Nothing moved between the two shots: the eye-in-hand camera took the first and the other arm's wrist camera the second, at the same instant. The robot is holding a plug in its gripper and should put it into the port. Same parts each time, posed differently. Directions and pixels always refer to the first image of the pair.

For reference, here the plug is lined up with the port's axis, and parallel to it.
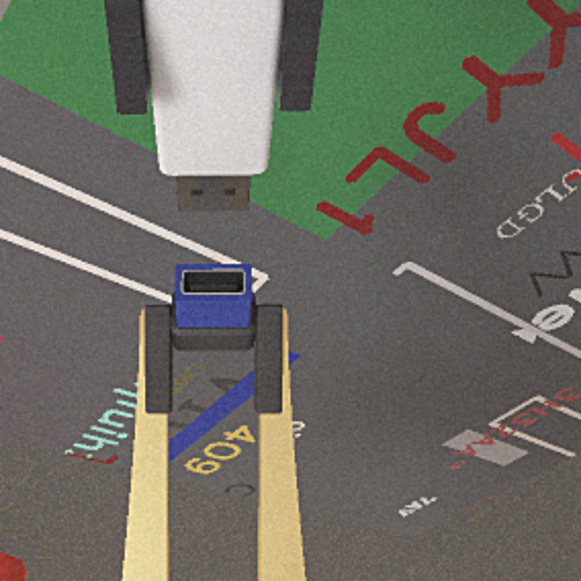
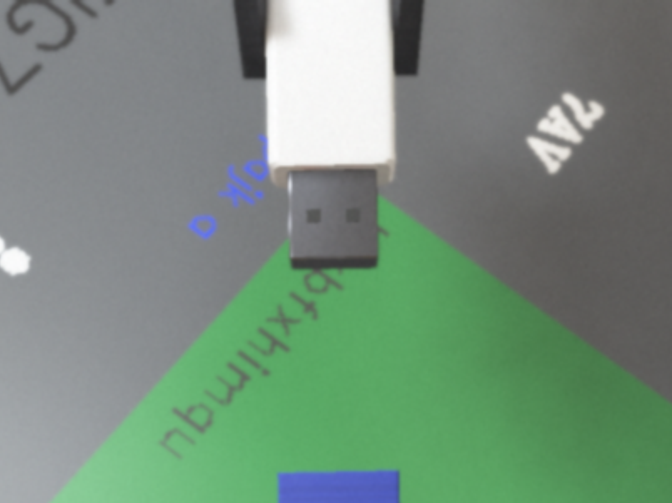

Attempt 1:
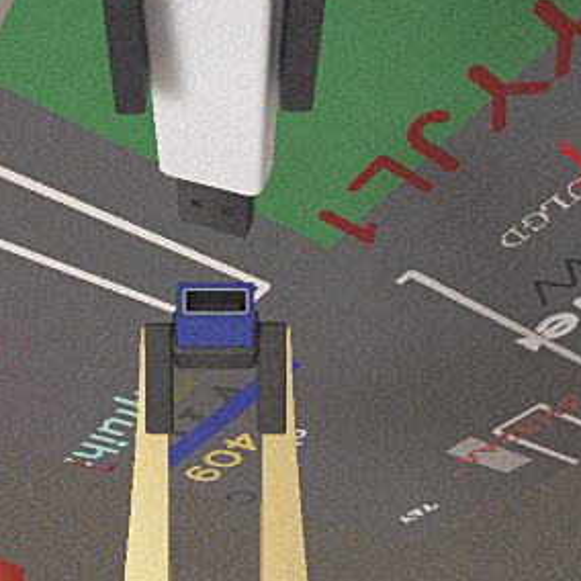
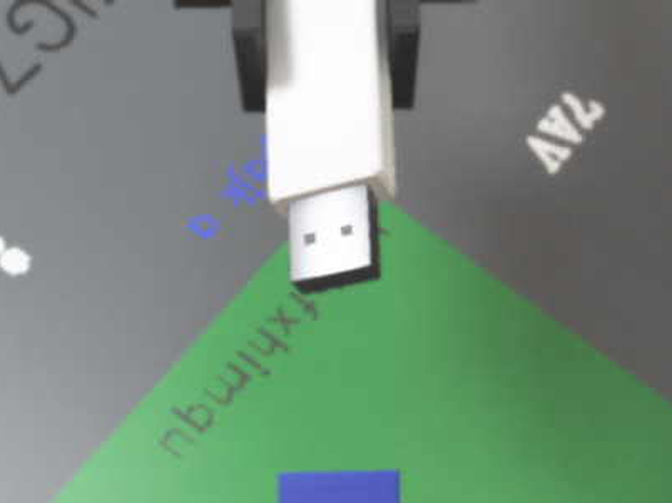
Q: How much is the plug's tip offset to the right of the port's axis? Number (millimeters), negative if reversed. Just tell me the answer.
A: 0.1

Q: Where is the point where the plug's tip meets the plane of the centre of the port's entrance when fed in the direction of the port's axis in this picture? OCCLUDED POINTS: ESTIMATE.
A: (216, 294)

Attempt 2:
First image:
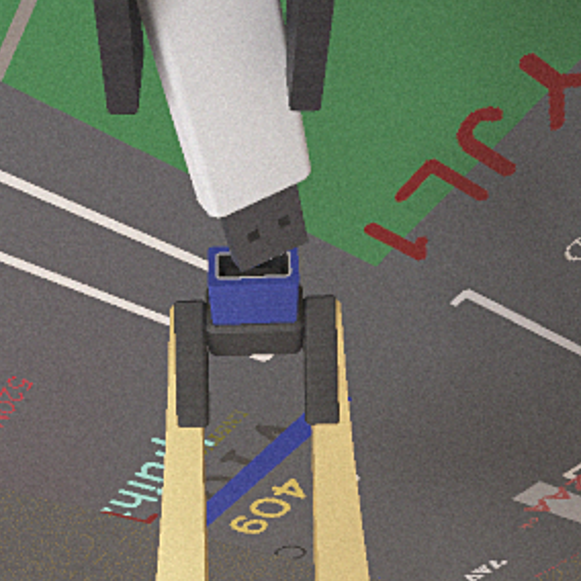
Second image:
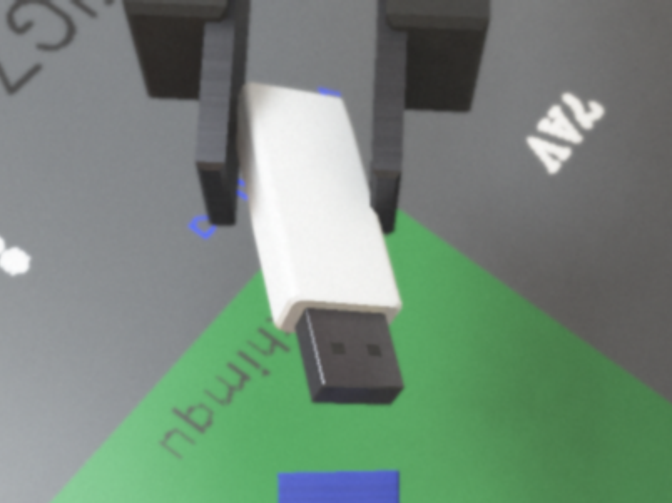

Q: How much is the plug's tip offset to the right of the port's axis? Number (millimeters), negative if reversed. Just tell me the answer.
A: 2.9

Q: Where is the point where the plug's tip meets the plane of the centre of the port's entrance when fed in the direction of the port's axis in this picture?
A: (269, 285)

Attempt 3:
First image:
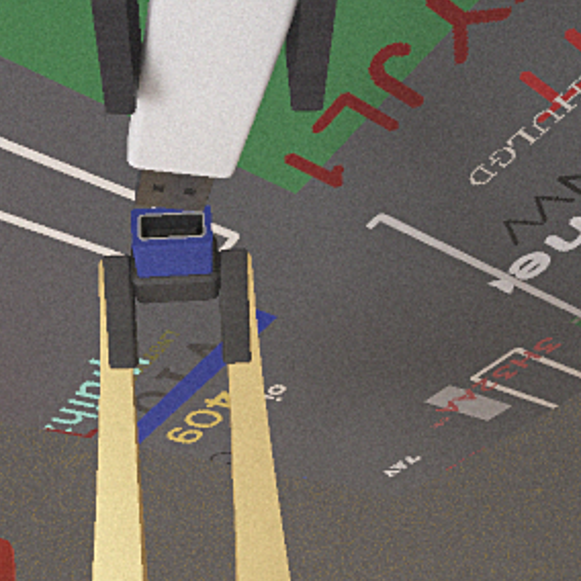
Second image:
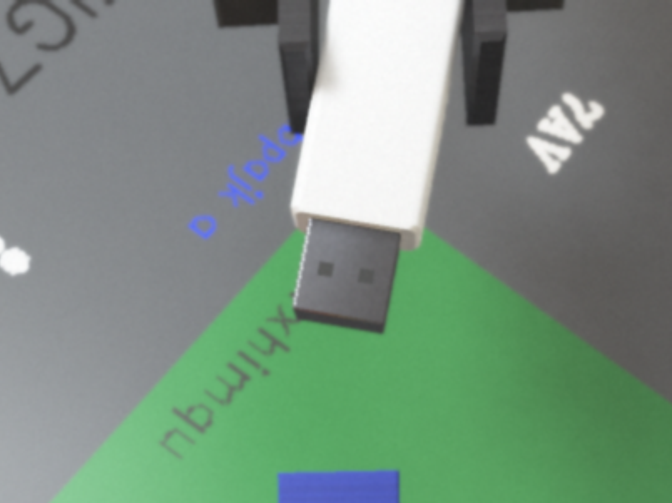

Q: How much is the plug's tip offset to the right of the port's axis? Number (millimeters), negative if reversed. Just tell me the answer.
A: 0.1

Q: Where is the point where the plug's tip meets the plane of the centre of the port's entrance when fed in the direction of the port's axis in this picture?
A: (174, 253)

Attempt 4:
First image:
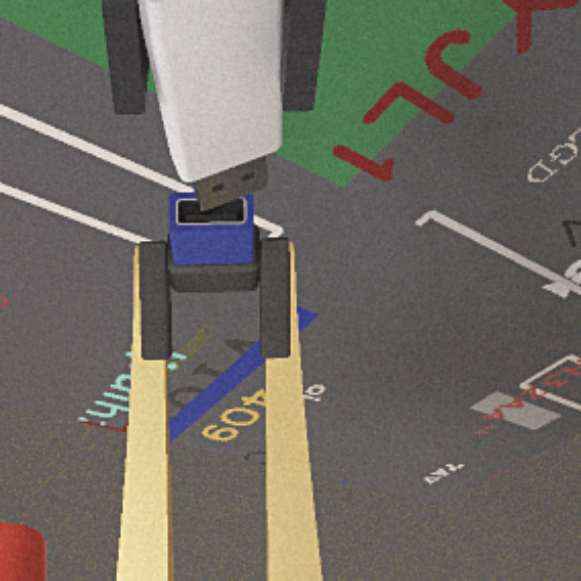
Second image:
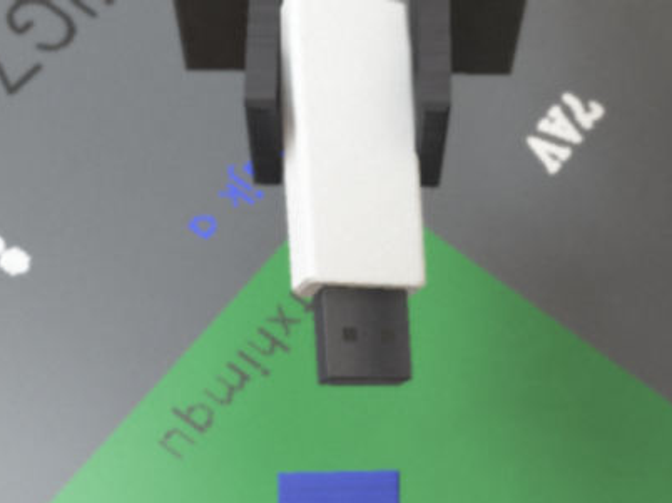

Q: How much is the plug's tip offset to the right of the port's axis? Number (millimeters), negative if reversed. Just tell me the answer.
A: 3.7

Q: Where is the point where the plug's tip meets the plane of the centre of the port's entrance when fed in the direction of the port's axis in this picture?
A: (231, 225)

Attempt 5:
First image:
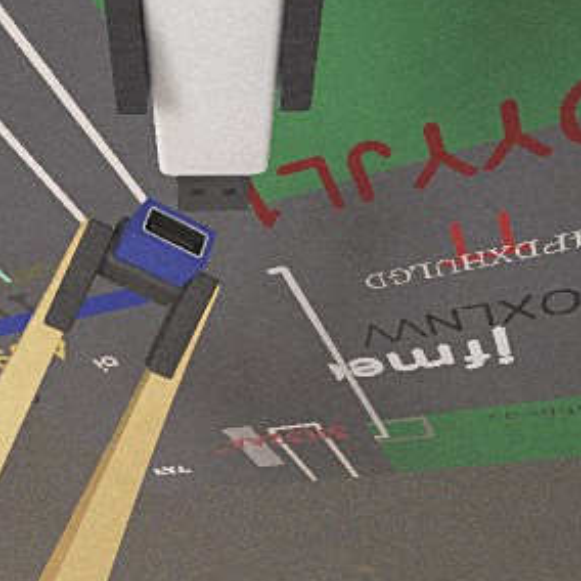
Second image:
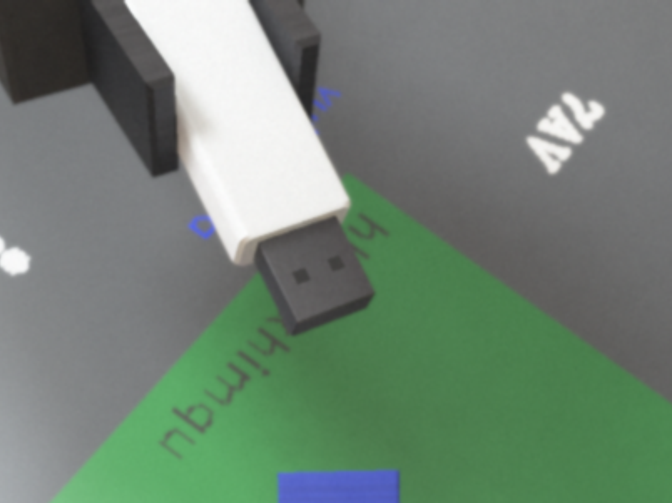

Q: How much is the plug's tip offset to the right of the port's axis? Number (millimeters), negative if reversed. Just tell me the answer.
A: -1.1

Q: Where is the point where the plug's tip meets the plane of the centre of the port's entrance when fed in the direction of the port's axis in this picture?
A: (170, 243)
